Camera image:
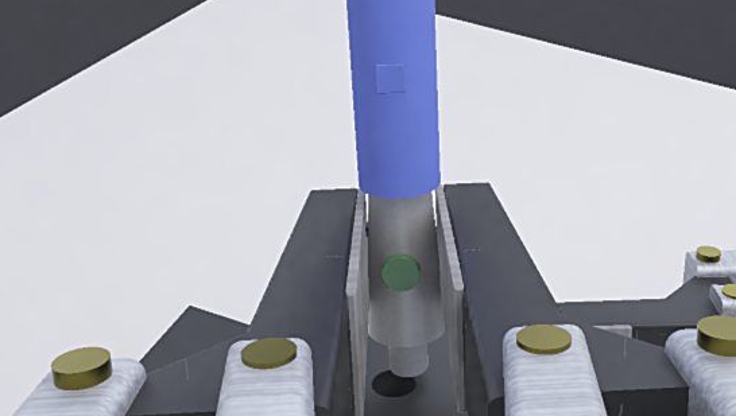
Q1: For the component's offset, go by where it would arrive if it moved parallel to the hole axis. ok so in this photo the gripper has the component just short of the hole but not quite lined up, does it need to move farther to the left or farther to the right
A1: farther to the left
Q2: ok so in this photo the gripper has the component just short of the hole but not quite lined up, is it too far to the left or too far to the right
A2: too far to the right
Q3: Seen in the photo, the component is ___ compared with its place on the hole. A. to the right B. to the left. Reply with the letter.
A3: A
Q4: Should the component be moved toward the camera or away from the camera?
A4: toward the camera
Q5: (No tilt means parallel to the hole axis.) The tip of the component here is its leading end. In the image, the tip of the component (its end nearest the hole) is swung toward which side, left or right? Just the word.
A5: right
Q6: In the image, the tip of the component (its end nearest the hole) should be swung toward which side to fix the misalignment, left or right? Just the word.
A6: left
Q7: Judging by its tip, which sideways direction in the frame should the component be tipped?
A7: Left
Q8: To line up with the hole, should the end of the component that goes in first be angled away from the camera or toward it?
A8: away
